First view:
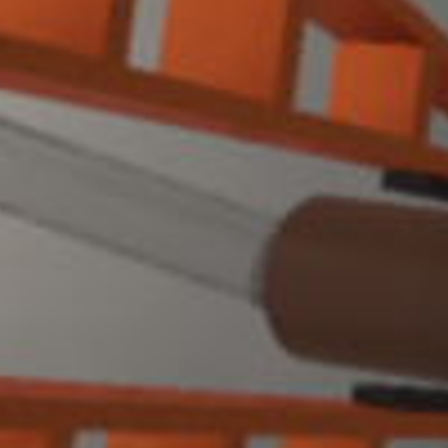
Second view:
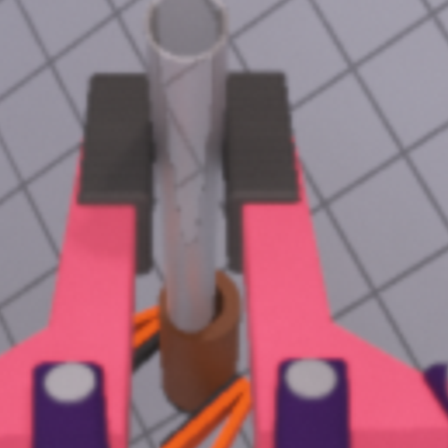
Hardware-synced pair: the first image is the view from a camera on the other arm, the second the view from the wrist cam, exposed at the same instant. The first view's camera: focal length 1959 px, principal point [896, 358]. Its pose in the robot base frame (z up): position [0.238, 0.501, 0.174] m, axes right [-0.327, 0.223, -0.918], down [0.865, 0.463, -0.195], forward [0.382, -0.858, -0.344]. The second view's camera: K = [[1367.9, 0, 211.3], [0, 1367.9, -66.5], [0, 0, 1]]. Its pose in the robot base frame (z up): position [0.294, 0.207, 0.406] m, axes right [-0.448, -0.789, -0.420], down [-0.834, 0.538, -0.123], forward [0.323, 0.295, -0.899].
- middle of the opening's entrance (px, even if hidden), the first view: [320, 278]
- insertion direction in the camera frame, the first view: [0.92, 0.13, -0.38]
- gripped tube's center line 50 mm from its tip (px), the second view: [189, 239]
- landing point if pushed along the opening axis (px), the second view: [190, 315]
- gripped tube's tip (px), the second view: [190, 308]
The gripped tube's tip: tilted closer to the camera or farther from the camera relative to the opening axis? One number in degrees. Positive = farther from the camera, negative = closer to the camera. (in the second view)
16
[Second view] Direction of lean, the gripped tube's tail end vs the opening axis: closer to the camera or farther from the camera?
closer
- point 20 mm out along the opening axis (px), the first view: [157, 255]
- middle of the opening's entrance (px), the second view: [199, 302]
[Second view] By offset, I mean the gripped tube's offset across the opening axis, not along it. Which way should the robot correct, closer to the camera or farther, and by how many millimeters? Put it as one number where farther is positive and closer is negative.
+2.6 mm
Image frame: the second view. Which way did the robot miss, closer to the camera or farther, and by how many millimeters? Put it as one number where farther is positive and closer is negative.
-2.6 mm
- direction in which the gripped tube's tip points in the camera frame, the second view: [-0.01, 0.46, 0.89]
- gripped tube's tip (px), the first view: [276, 265]
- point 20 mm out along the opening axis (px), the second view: [199, 248]
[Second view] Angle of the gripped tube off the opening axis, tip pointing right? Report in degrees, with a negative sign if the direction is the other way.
0
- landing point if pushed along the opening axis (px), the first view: [299, 268]
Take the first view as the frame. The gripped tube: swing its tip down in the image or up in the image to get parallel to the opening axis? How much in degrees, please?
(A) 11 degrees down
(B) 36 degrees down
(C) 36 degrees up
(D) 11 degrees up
D
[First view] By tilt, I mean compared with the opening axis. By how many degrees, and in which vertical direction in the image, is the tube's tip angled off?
11° down
